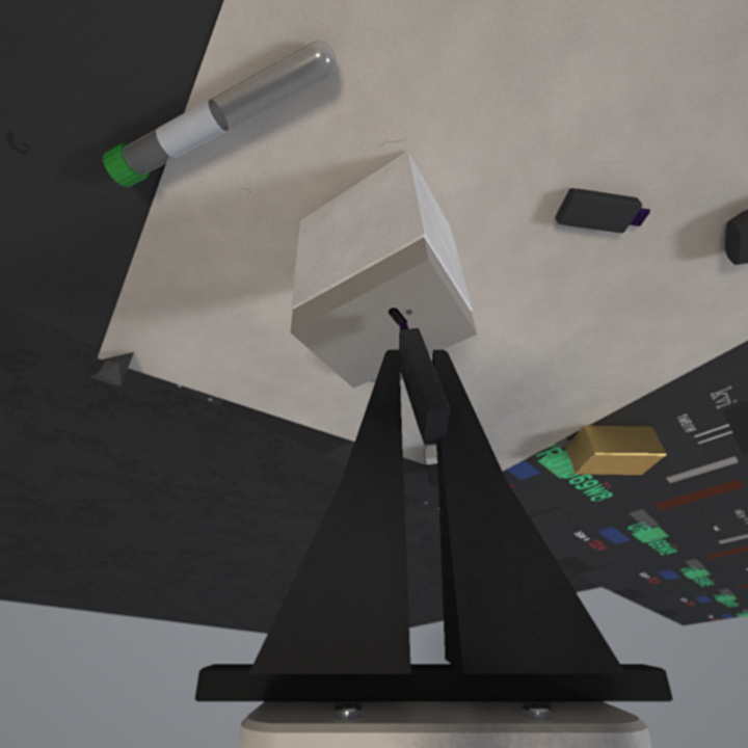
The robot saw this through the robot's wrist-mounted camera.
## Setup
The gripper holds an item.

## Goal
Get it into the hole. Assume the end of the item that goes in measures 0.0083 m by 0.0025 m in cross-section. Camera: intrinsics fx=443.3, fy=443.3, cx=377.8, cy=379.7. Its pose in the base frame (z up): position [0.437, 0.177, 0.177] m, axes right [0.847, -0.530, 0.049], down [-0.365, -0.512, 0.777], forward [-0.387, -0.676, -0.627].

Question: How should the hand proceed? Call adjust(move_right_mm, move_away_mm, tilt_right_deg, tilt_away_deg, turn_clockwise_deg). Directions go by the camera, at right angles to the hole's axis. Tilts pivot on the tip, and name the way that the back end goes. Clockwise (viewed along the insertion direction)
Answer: adjust(-1.1, 0.4, -8, 4, -32)
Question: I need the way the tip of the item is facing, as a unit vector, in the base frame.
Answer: [-0.16, 0.00, -0.99]
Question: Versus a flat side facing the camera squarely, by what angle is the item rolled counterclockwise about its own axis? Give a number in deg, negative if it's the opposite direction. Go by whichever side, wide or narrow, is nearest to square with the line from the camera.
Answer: -16
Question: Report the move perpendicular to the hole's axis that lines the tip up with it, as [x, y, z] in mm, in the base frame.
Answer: [-1.1, 0.1, 0.0]
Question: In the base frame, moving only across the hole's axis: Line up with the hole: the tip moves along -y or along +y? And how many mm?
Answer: 0.1 mm +y
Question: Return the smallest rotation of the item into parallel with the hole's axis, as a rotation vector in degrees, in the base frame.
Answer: [0, -9, 0]
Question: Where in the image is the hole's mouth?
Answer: (397, 317)
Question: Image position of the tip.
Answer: (402, 331)
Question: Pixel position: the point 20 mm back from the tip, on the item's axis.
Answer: (418, 375)
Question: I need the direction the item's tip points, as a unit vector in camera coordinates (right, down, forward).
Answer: [-0.18, -0.71, 0.68]
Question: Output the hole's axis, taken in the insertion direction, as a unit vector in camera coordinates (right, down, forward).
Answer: [-0.05, -0.78, 0.63]
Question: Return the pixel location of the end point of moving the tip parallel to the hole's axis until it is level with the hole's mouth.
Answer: (401, 315)
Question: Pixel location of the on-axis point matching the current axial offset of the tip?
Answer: (399, 332)
